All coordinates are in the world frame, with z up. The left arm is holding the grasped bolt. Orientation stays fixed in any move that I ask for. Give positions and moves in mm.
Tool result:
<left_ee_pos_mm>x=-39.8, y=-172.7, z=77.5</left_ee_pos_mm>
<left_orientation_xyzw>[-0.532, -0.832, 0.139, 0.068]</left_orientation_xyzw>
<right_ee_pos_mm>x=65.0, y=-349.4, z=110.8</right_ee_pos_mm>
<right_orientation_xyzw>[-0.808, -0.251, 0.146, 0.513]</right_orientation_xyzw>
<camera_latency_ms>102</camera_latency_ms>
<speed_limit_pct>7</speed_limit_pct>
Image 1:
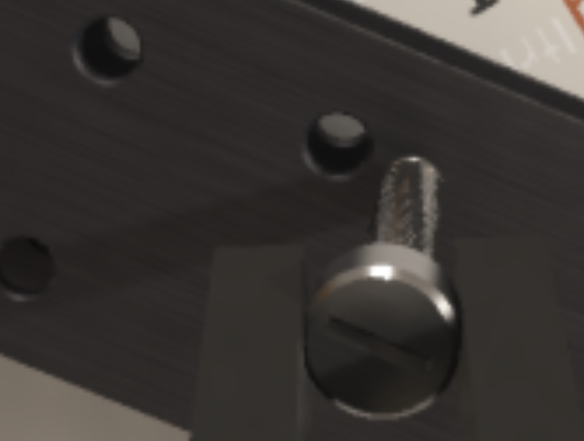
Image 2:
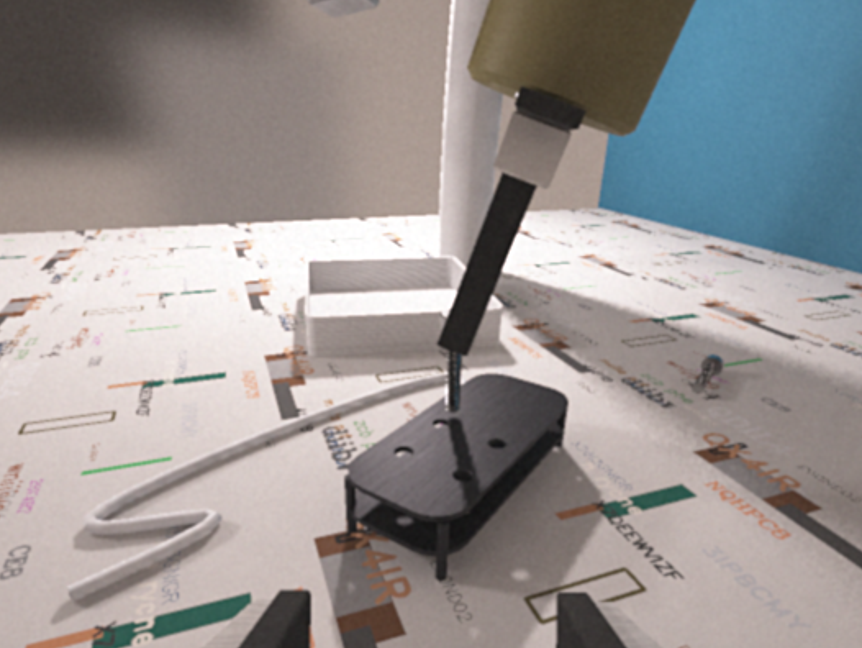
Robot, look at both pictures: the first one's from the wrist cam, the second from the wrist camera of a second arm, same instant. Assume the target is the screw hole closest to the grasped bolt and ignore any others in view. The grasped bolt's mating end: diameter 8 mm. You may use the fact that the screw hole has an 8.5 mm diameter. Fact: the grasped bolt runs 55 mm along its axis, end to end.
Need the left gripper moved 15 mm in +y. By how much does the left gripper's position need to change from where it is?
x=0.0, y=15.0, z=0.0
